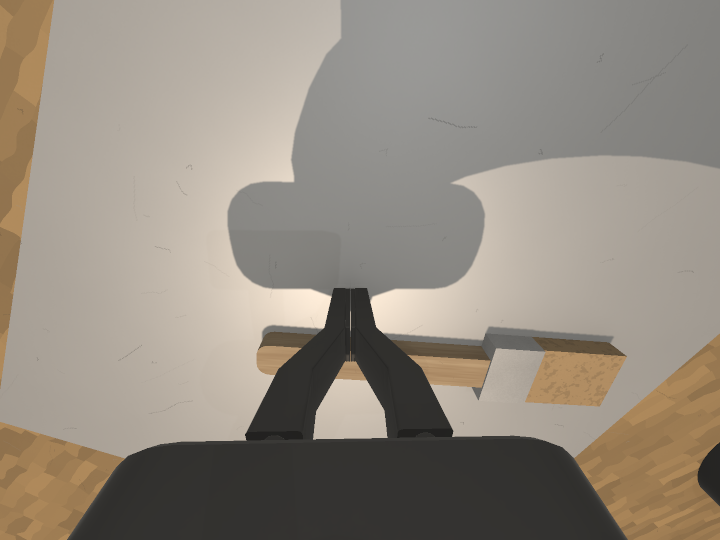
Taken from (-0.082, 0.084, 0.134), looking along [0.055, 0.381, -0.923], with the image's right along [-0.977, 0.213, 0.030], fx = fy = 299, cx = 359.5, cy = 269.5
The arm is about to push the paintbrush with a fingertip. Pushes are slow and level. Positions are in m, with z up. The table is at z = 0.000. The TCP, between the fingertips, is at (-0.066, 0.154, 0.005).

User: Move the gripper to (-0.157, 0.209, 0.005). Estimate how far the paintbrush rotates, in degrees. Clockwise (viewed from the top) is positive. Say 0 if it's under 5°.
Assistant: 8

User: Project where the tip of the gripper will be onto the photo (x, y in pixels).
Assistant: (538, 357)

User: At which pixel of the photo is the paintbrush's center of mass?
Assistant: (465, 365)

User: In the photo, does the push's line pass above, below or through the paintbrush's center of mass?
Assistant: Above it
